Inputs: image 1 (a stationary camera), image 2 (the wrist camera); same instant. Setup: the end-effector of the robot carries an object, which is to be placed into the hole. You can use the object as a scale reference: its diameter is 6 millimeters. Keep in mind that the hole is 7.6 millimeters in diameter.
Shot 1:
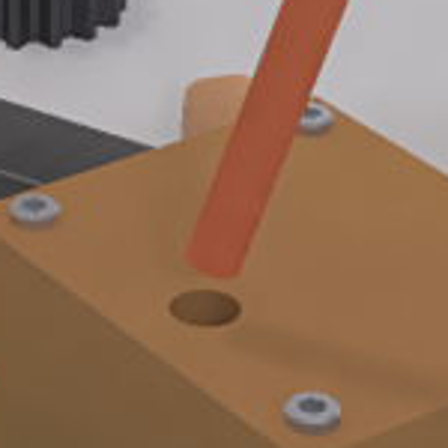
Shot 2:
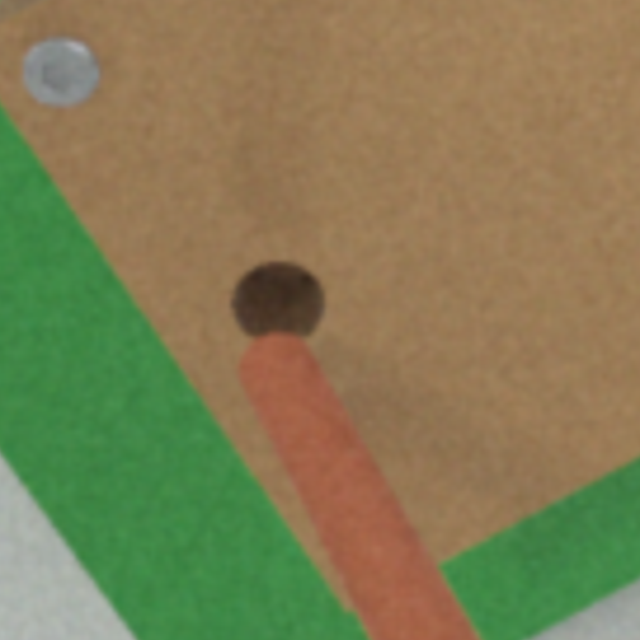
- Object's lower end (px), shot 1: (212, 261)
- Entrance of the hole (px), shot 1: (205, 308)
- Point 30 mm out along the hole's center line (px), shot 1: (214, 51)
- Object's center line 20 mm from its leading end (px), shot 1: (275, 101)
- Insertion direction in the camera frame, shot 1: [0.02, 0.86, 0.51]
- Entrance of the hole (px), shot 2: (278, 303)
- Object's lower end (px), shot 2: (275, 366)
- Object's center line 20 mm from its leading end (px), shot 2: (336, 478)
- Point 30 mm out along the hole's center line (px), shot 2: (253, 442)
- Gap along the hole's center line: 7.4 mm
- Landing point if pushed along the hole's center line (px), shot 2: (281, 335)
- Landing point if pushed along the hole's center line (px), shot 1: (210, 322)
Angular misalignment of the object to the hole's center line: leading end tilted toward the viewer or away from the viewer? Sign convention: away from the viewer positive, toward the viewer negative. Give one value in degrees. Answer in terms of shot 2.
-2.4
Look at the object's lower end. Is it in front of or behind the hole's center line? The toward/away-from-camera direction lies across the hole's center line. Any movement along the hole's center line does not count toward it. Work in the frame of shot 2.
Behind
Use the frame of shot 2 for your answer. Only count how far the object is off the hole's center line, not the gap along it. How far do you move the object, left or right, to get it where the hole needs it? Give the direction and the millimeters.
0.6 mm left
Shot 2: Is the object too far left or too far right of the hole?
right
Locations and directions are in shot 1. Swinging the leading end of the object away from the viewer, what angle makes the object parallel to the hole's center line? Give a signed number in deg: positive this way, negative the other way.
-2.6
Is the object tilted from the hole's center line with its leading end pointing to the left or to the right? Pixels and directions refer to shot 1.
Left
